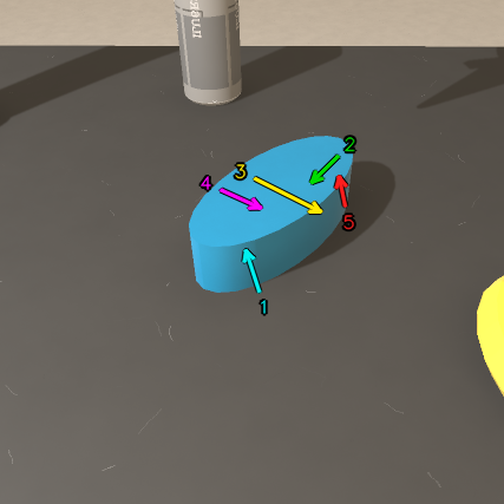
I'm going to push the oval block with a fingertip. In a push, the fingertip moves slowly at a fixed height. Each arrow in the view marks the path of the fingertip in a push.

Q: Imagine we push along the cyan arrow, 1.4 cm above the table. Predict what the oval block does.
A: It slides, and turns clockwise by about 10° (seen from above).
